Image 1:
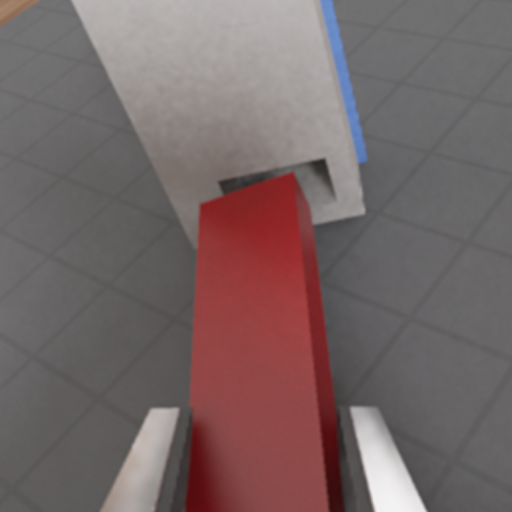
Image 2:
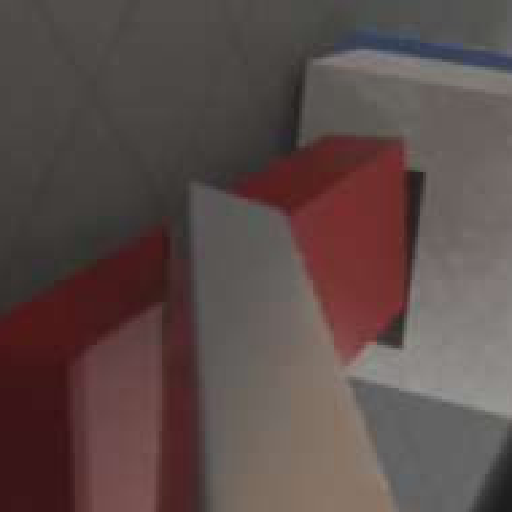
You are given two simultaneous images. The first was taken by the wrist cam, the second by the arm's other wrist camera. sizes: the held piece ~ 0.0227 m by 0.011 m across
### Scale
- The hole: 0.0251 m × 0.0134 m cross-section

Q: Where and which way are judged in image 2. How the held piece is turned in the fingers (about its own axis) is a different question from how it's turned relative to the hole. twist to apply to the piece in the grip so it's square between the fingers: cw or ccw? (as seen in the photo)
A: cw
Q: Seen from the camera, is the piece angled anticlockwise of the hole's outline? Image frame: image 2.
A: Yes
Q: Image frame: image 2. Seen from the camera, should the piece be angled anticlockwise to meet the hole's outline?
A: No
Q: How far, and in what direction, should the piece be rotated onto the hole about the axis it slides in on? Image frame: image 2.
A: 7 degrees clockwise
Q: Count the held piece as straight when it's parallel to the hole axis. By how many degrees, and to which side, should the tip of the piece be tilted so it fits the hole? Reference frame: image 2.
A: 2° to the right
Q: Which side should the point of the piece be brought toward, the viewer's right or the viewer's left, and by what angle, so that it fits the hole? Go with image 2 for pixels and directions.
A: The viewer's right, 2°
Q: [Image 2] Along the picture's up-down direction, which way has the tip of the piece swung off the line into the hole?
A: Upward
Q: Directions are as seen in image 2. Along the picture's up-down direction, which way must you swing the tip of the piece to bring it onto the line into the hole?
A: Downward
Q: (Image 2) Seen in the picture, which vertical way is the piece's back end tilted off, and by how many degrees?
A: Down, 2°
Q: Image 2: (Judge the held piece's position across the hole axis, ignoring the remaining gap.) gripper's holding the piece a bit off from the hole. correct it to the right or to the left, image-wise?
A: to the left
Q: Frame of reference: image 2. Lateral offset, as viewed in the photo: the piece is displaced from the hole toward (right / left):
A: Right
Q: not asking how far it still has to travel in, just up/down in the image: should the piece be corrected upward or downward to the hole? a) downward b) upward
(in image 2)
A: a
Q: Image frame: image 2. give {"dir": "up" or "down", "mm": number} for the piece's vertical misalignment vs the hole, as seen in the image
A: {"dir": "up", "mm": 5}
